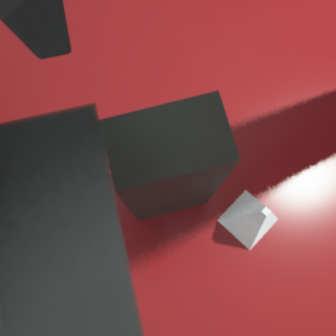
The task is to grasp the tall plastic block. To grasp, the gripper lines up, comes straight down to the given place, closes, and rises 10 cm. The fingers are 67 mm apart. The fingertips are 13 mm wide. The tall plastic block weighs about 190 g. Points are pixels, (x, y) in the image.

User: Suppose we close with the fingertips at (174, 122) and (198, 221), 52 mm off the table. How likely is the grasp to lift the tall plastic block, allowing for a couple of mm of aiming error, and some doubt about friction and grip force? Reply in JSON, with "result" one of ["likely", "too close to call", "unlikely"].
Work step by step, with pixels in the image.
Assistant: Way in: clear.
The fingers overlap it by 51 mm from their tips.
Width at the pads: 34 mm
Once gripped, the pads press on it head-on.
Weight: about 190 g
Center of mass: (167, 173), 12 mm horizontally from the middle of where it's gripped
The pads can hold that.
Answer: {"result": "likely"}
